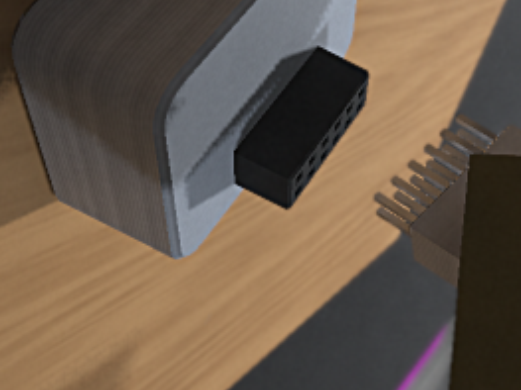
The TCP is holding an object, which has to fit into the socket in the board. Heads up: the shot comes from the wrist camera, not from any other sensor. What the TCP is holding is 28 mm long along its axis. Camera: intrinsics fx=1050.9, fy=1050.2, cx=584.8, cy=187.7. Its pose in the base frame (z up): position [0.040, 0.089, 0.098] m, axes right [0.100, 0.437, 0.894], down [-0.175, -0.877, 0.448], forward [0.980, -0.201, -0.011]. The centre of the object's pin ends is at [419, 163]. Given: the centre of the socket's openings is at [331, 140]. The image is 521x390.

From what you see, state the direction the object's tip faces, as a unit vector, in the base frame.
[0.30, 0.01, -0.95]
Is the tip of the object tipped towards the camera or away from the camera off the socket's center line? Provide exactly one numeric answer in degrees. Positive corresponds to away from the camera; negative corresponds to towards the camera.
+17
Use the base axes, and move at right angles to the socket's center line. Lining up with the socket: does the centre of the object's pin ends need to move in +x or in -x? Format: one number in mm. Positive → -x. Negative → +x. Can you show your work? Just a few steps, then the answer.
Move down in the image ≈ 2.7 mm, along [-0.26, -0.97, 0.00]
Move away from the camera ≈ 3.8 mm, along [0.97, -0.26, 0.00]
x: 2.7 × -0.26 + 3.8 × 0.97 = 3.0 mm
Answer: -3.0
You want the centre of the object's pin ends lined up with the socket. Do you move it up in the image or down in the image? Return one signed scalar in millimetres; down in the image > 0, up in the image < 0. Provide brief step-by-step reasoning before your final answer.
Tip at [419, 163], socket at [331, 140]
Gap along the axis ≈ 13.5 mm
Pushed straight in, it lands at [333, 120]
Its miss has a component of 19.2 px up in the image
Scale that way ≈ 7.0 px/mm
Offset = 19.2 / 7.0 = 2.7 mm
Answer: +2.7
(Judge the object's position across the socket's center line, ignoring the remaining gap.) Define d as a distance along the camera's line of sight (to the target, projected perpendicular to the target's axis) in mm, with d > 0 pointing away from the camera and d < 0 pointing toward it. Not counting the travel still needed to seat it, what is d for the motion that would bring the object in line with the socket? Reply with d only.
3.8
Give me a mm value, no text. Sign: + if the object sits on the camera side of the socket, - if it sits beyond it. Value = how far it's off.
3.8
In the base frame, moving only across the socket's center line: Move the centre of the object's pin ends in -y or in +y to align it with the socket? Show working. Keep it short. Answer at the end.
Move down in the image ≈ 2.7 mm, along [-0.26, -0.97, 0.00]
Move away from the camera ≈ 3.8 mm, along [0.97, -0.26, 0.00]
y: 2.7 × -0.97 + 3.8 × -0.26 = -3.6 mm
Answer: -y
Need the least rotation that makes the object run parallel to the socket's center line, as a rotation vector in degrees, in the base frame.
[-1, 17, 0]
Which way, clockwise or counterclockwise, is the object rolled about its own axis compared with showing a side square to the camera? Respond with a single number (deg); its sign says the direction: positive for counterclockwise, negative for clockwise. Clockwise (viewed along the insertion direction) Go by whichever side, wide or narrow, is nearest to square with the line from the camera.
-28
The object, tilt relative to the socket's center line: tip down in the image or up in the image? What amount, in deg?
up, 5°
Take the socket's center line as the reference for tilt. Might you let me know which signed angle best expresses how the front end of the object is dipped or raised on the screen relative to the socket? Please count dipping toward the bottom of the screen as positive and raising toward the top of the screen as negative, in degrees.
-5°
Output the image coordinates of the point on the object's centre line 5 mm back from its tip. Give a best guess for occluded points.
[446, 180]
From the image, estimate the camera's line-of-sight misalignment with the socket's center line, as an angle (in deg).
76°
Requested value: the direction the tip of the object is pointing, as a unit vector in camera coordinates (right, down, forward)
[-0.82, -0.49, 0.30]
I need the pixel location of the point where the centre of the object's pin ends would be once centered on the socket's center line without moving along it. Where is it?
[414, 182]
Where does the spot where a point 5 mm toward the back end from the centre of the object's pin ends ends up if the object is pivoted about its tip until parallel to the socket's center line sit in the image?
[450, 178]
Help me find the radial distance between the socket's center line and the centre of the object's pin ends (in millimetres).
4.7 mm
